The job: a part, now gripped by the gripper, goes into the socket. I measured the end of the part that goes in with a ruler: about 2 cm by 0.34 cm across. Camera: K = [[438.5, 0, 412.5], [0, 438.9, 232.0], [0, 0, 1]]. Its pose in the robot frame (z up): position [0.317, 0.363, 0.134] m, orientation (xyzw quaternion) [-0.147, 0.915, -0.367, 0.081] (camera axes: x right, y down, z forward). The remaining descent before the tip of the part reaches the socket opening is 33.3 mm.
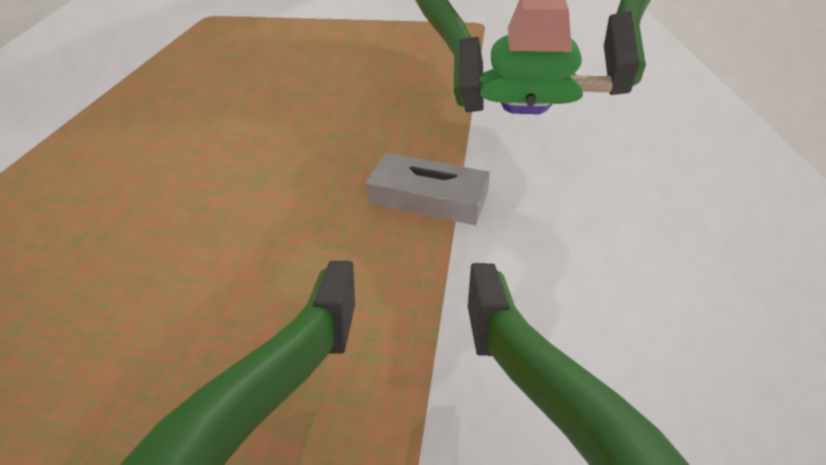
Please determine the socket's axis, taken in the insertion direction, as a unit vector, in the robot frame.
[0.00, 0.00, -1.00]
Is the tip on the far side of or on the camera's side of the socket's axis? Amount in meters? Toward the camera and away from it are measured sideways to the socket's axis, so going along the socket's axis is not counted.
0.0022 m to the camera's side
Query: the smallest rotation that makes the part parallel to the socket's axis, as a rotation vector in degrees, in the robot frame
[0, 0, 0]
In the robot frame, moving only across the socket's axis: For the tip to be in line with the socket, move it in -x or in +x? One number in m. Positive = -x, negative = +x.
-0.0354
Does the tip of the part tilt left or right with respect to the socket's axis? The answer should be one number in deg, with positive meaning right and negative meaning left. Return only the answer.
0
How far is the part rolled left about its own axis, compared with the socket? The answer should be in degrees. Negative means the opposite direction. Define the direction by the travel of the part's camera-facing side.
-13
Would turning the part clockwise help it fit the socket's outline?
Yes.
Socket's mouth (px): (432, 173)
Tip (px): (525, 112)
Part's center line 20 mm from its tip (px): (534, 60)
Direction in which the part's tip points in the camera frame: [0.03, 0.69, 0.72]
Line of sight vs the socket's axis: 52°
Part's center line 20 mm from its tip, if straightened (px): (533, 60)
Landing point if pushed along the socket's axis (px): (514, 181)
